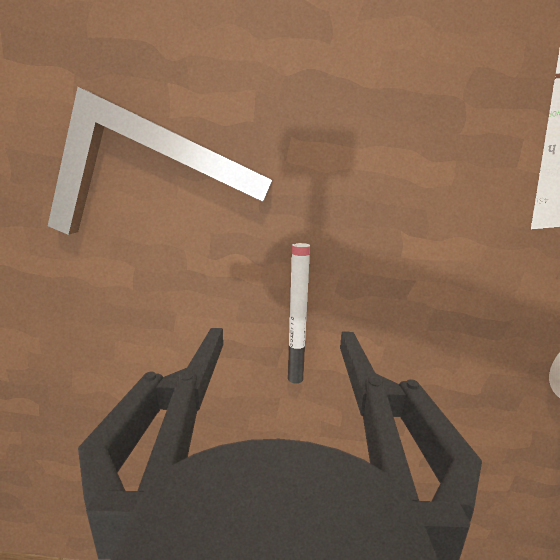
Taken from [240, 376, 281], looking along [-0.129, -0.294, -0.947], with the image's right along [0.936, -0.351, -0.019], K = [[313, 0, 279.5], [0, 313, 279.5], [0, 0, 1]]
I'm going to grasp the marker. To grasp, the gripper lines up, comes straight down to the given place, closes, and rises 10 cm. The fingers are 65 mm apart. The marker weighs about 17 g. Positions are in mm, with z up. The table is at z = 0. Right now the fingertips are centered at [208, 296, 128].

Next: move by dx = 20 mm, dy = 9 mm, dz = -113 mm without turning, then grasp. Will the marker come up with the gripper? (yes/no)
no
